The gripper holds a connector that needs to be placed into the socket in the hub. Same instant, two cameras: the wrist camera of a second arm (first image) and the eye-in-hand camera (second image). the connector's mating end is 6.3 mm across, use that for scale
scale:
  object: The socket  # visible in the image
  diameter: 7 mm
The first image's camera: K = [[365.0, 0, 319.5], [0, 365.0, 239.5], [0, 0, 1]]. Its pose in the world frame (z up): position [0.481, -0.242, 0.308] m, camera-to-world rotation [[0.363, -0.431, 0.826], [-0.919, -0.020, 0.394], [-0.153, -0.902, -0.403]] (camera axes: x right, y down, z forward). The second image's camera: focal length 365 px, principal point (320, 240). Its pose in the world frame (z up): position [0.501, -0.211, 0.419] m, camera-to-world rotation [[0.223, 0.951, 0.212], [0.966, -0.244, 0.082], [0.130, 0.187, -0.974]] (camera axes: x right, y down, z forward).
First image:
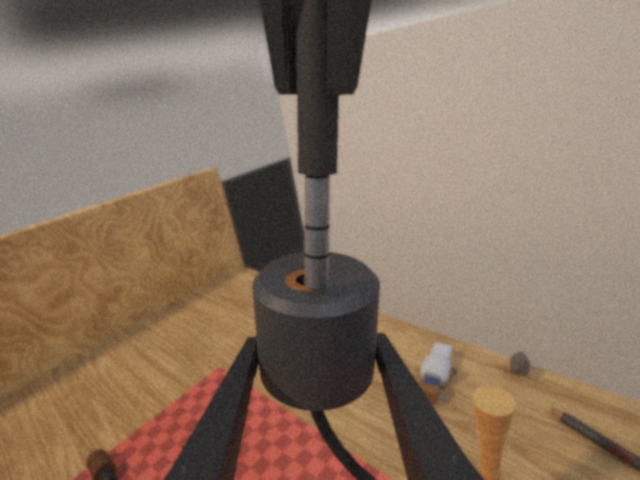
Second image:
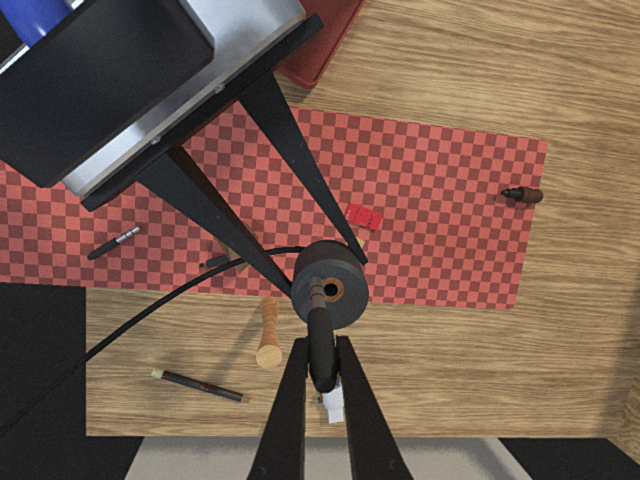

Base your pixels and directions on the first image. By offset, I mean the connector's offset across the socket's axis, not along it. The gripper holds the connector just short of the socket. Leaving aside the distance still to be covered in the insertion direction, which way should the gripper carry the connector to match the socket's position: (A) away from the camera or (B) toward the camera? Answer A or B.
A

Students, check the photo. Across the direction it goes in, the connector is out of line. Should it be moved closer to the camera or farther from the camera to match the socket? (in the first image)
Farther

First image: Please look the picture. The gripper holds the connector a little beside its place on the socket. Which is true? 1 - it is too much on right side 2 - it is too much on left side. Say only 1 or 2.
1

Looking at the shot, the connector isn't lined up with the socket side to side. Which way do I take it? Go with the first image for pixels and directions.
Left

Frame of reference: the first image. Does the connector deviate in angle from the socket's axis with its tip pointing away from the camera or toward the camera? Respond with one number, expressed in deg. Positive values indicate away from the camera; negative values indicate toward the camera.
-4.0
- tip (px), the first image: (316, 286)
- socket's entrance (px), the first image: (307, 279)
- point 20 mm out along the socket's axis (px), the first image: (306, 213)
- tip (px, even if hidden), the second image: (316, 281)
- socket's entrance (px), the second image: (330, 289)
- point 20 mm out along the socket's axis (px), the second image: (333, 310)
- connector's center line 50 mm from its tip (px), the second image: (321, 350)
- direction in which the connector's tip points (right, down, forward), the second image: [-0.05, -0.35, 0.93]
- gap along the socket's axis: 2.4 mm
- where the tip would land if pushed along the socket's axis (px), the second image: (316, 279)
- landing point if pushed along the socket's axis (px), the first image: (316, 294)

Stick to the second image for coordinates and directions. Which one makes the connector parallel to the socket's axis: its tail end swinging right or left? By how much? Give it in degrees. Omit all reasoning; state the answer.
left, 1.4°
